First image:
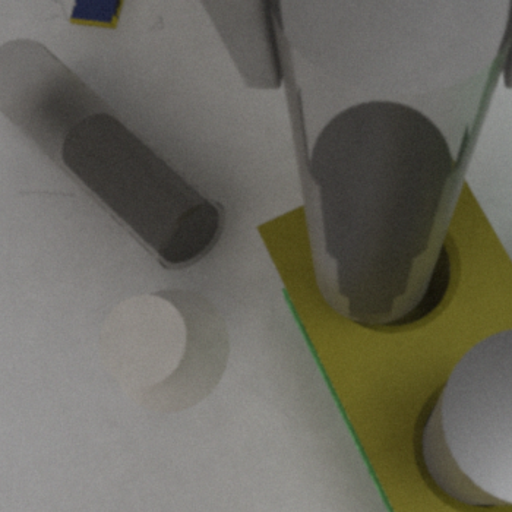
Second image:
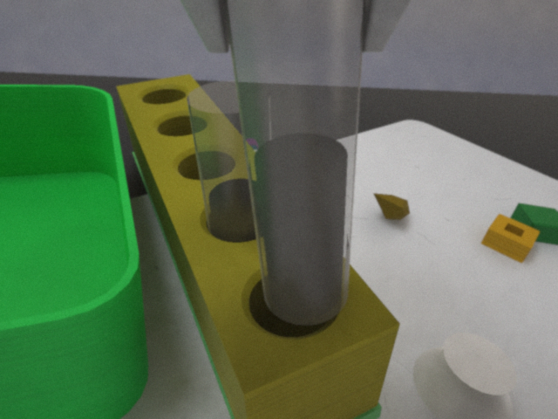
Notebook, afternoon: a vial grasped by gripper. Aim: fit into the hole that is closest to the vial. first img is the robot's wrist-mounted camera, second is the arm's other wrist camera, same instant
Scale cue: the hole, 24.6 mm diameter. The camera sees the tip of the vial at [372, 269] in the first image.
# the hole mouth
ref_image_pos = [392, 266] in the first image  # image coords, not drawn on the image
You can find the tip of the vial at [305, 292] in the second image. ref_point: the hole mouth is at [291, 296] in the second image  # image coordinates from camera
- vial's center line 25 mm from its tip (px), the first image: [376, 221]
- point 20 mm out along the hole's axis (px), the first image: [393, 229]
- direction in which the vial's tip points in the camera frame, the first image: [-0.03, 0.21, 0.98]
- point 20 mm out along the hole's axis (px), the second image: [291, 244]
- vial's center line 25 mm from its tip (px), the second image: [303, 225]
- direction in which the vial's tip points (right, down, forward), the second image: [0.06, 0.78, 0.62]
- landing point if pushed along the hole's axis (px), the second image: [305, 293]
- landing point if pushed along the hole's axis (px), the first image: [372, 270]

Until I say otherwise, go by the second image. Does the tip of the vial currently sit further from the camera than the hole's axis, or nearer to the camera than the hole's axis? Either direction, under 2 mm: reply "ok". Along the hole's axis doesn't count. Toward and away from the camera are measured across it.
ok

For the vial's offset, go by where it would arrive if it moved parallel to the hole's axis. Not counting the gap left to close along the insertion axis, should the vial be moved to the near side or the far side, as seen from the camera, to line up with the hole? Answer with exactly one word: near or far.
near

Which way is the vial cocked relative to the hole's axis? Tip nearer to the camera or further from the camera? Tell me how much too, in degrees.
0 deg

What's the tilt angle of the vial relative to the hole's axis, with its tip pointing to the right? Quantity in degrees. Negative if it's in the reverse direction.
3

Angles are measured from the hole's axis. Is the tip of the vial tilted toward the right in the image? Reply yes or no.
yes
